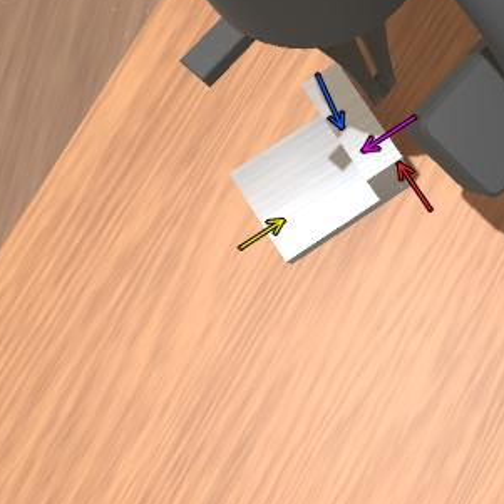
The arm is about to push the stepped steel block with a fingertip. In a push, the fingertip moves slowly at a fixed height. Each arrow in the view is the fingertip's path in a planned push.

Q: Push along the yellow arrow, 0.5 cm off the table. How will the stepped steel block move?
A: It slides along with almost no turn.
